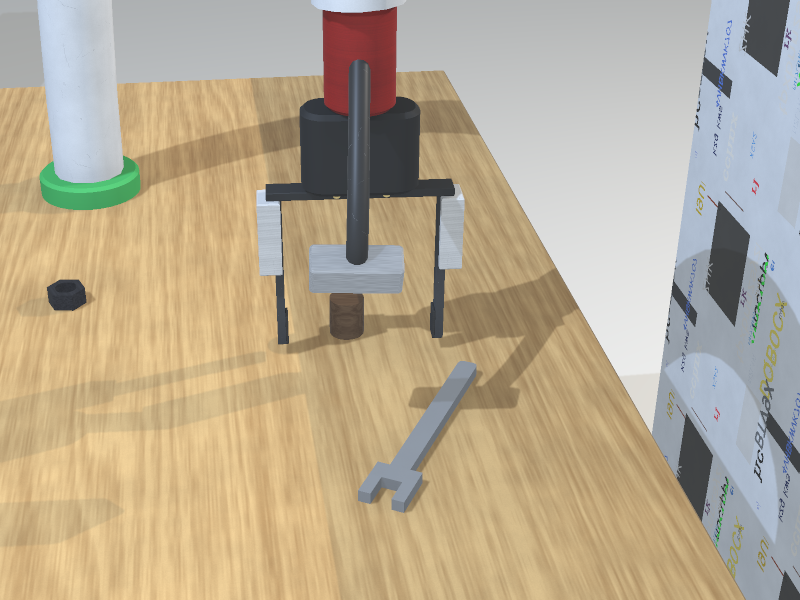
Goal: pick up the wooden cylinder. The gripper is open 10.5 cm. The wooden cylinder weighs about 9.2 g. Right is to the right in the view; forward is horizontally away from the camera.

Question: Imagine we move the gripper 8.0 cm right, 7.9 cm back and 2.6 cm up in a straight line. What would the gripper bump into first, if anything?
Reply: Nothing
